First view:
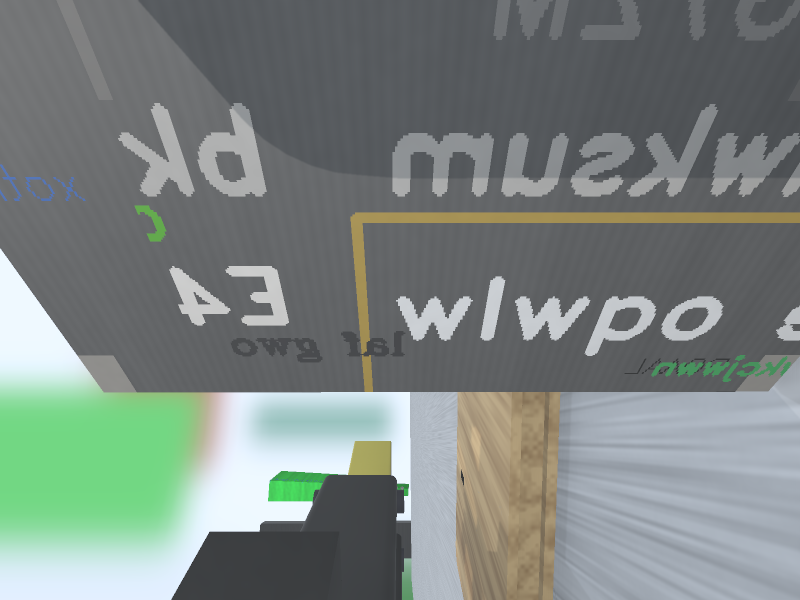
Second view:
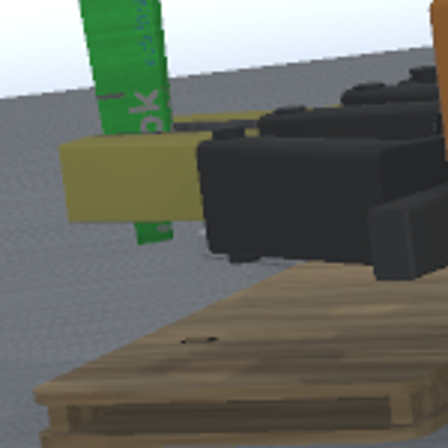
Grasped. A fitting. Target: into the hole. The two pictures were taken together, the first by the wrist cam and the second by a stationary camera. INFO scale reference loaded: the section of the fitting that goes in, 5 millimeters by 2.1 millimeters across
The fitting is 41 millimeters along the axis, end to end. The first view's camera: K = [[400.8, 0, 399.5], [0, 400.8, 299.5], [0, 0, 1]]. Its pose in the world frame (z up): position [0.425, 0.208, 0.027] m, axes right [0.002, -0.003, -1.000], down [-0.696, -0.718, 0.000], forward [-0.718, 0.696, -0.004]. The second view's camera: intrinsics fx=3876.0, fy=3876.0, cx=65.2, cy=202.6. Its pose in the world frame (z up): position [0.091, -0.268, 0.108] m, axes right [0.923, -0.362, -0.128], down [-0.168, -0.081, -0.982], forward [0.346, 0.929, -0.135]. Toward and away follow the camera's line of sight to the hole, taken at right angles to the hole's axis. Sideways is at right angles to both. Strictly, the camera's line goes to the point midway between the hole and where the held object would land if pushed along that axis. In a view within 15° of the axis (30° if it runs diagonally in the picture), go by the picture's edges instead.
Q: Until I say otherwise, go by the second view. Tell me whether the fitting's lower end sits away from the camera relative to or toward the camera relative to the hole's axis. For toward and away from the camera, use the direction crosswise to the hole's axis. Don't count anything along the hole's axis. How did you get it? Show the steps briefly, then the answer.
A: The second view: tip at (155, 241), hole at (199, 340)
The first view: tip at (408, 489), hole at (462, 477)
Let g be the gap along the axis, d the offset away from the second view's camera, and s the offset to the right in the second view
s ≈ -4.5 mm
In the second view it looks 15.0 mm out along the axis: 0.98 g + 0.17 d = 15.0
In the first view it looks 3.3 mm across the axis (down is positive): -1.0 d + 0.03 s = 3.3
Solving: g = 15.9 mm, d = -3.4 mm
=> Toward

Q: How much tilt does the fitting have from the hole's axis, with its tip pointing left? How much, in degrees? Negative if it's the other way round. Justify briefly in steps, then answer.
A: Tip at (155, 241)
30 mm back along its center line: (125, 38)
If it were straight, that would be at (129, 38)
The difference has a component of 4.5 px left
At about 6.9 px/mm, that's 4.5 / 6.9 = 0.7 mm
Its back end leans asin(0.7 / 30) = 1° that way, so its tip points right
=> -1

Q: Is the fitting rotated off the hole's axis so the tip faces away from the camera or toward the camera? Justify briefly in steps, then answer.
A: If it were straight, the fitting would be seen about 81° from end-on
It's seen about 83° from end-on
Its back end leans 83 - 81 = 2° away from the camera, so its tip points toward the camera
=> Toward

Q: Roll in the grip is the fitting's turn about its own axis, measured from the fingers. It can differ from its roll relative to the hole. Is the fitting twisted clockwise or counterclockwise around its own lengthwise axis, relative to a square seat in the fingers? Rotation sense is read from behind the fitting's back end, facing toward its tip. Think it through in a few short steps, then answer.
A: Across its tip, its midline runs from (139, 244) to (172, 239)
Square in the fingers, that would run from (141, 242) to (169, 241)
So it's rolled about 24° counterclockwise
=> Counterclockwise

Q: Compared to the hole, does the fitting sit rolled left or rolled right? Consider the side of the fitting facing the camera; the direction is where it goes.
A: Right

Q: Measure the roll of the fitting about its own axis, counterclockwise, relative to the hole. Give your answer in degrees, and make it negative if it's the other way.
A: 14
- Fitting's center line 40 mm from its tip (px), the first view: (277, 485)
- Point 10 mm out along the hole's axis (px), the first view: (428, 477)
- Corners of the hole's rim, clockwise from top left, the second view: (177, 342), (186, 339), (220, 337), (212, 341)
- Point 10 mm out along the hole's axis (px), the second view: (191, 273)
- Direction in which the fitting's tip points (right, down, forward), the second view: [0.15, 0.98, 0.11]
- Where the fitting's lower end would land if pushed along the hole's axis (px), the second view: (169, 348)
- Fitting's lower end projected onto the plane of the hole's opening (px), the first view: (460, 489)

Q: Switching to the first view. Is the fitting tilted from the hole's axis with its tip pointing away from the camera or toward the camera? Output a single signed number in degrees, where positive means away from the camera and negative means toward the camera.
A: -1

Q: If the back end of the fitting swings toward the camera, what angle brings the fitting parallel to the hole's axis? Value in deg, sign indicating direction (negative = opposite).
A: 1
